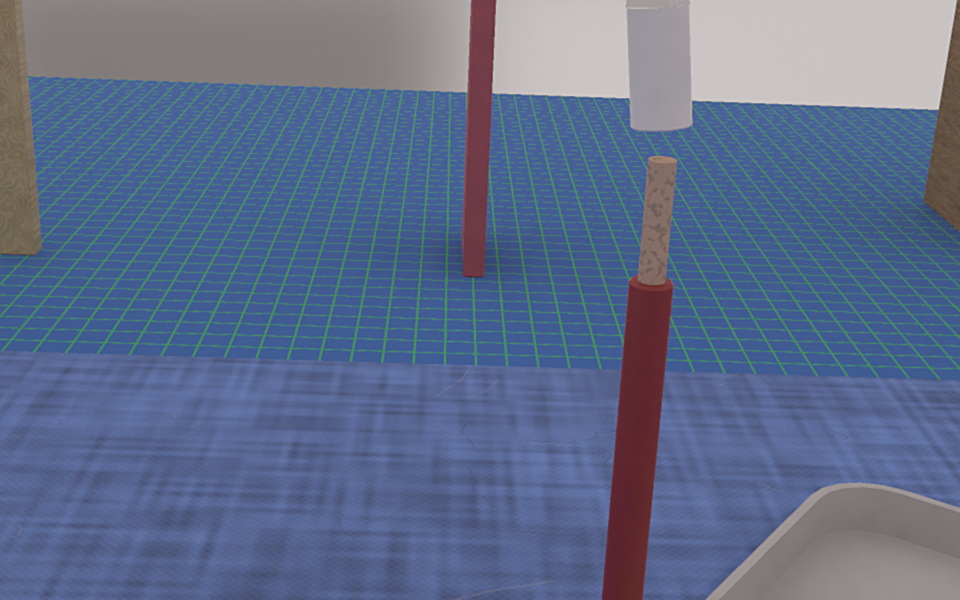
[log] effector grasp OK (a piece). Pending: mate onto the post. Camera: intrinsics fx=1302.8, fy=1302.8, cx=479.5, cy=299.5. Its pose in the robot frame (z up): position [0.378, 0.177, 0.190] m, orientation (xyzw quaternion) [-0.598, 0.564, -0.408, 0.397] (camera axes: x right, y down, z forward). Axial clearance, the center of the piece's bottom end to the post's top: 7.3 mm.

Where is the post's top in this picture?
(662, 159)

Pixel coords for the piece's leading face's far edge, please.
(662, 121)

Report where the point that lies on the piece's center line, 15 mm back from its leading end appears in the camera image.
(658, 41)

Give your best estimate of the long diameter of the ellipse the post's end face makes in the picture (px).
29

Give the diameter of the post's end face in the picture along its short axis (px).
7

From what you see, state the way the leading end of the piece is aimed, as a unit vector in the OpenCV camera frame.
[0.07, 0.96, 0.28]

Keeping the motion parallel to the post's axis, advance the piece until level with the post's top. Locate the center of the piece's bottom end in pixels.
(657, 166)

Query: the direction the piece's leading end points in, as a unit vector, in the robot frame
[-0.07, -0.11, -0.99]

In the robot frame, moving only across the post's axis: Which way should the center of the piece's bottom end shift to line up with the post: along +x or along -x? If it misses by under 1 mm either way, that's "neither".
+x

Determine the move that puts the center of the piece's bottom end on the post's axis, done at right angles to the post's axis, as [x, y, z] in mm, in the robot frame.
[5.1, -1.4, 0.0]

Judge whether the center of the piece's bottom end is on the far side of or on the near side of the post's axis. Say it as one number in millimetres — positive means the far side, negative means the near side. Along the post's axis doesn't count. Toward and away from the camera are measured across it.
-5.2

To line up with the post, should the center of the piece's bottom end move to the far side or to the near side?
far side

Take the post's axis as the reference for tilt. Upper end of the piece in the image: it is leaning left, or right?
left

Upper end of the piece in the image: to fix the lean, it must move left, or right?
right

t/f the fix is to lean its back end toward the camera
true

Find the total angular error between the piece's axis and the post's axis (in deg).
8
